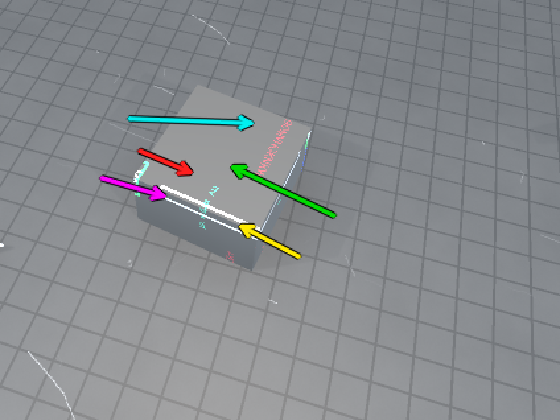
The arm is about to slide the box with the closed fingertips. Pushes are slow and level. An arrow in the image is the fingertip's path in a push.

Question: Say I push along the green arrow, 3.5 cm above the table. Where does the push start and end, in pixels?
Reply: From (333, 215) to (233, 167)

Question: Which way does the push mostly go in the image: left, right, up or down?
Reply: left

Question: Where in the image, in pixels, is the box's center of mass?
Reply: (223, 173)

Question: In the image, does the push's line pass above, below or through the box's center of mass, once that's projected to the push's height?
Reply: Through it

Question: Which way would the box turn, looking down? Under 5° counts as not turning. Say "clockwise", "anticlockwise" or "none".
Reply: none
